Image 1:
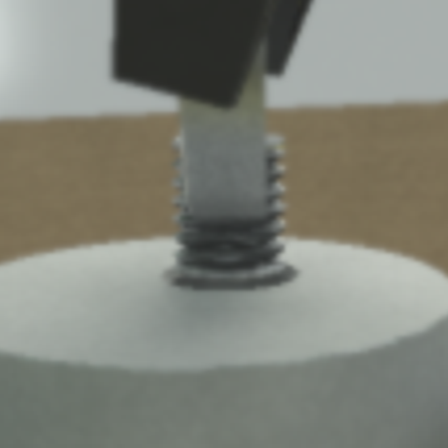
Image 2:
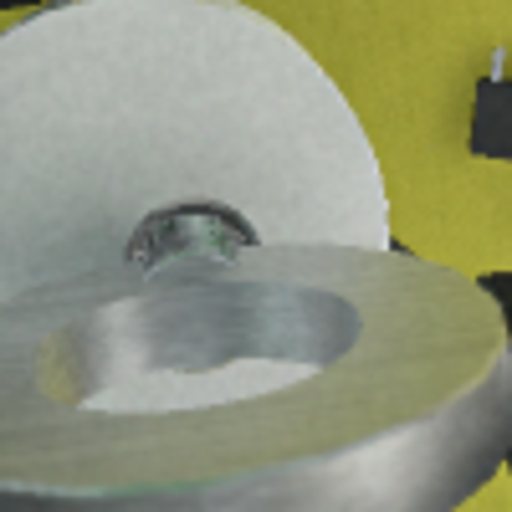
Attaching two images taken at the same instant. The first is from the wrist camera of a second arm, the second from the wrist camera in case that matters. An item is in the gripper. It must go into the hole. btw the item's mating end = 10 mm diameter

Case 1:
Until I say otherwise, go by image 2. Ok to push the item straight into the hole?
Yes. It's lined up and straight, so push it straight in.
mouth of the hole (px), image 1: [230, 273]
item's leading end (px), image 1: [229, 267]
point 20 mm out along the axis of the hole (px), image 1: [224, 44]
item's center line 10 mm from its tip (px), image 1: [228, 154]
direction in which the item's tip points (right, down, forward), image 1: [0.02, 1.00, 0.10]
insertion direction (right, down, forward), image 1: [0.03, 0.99, 0.10]
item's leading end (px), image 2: [194, 268]
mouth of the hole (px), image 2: [194, 266]
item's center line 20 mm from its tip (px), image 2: [198, 356]
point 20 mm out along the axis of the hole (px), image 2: [197, 351]
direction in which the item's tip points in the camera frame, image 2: [-0.02, -0.13, 0.99]
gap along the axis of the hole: 1 mm
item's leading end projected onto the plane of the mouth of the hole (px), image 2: [194, 266]
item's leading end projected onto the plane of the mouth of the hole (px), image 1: [230, 274]
